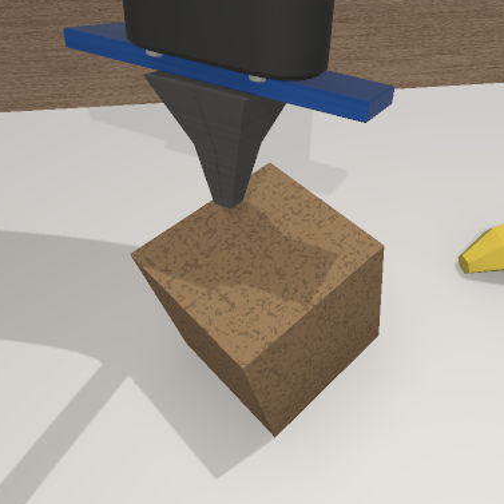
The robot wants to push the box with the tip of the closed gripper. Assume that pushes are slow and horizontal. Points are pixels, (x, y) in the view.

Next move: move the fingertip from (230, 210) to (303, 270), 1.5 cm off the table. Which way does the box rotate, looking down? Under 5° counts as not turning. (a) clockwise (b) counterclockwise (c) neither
a
